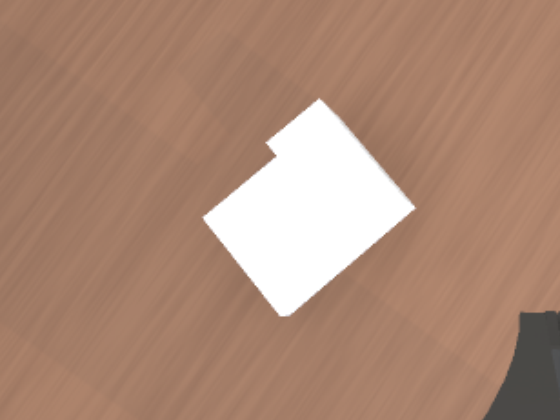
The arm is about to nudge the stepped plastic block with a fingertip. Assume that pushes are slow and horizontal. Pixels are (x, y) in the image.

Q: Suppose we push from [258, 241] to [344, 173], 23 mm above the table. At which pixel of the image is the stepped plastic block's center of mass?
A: [322, 198]

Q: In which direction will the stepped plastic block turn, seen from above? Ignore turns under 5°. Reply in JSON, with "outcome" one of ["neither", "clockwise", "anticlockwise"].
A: {"outcome": "neither"}
